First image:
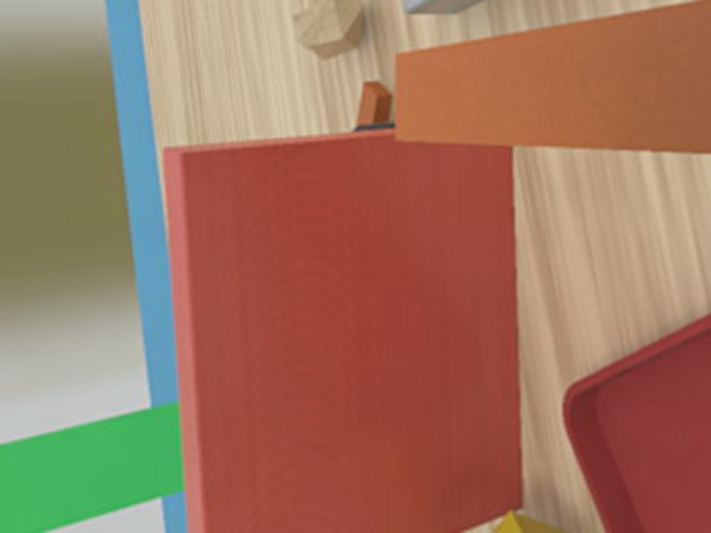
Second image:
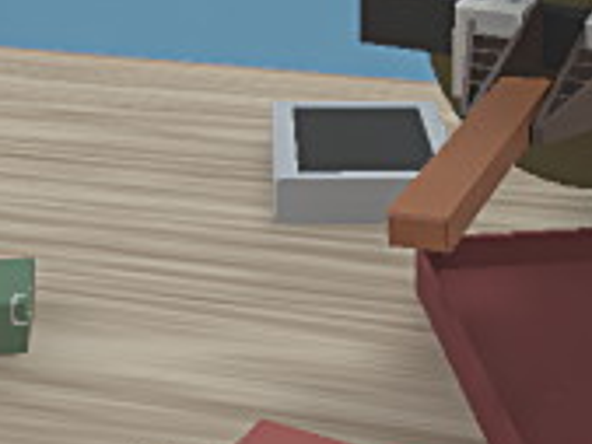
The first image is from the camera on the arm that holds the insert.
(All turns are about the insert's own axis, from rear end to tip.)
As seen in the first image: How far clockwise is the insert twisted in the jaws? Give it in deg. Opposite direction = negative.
+4

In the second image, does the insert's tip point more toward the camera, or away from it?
toward
